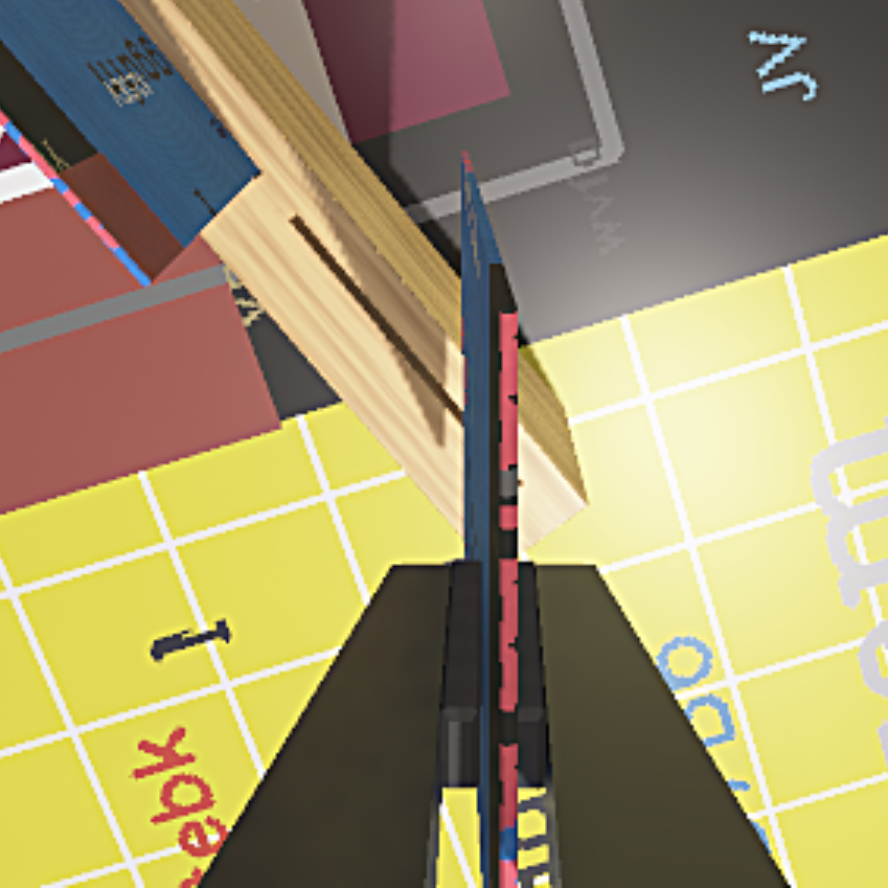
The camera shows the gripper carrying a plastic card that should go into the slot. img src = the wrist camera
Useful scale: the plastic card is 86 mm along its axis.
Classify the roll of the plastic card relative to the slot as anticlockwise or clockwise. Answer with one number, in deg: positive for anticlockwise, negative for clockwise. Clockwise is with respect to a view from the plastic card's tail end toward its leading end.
-38

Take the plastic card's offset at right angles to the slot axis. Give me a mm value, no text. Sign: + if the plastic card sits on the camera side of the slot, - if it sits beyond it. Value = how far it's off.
6

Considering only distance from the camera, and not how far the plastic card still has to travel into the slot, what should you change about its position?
Move it farther from the camera

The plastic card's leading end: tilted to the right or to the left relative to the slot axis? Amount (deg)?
1° left

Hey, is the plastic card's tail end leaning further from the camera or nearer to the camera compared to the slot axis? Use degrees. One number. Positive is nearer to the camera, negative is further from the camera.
5

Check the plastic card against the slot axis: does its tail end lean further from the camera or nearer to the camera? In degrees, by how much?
5° nearer

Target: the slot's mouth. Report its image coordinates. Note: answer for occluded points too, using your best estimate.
(408, 355)

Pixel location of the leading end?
(465, 343)

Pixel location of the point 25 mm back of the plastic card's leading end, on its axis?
(471, 406)

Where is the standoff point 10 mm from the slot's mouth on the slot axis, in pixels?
(405, 383)

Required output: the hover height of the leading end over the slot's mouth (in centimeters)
1.0

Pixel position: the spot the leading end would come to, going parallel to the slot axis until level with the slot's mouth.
(464, 319)
